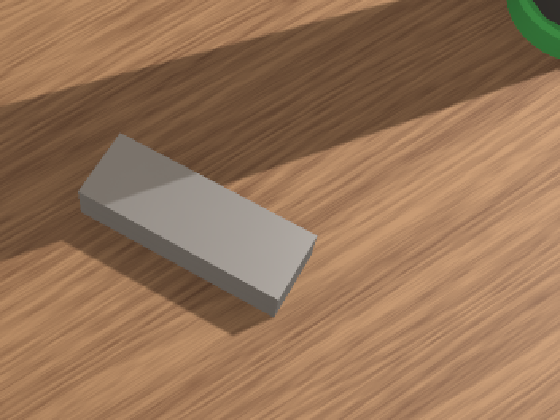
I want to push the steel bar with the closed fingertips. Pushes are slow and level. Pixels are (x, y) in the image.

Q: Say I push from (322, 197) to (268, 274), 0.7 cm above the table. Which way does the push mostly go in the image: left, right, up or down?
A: down

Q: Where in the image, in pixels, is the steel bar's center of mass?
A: (195, 223)

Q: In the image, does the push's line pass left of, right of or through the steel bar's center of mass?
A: Right of it

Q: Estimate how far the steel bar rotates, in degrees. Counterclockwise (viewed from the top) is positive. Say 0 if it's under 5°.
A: -24
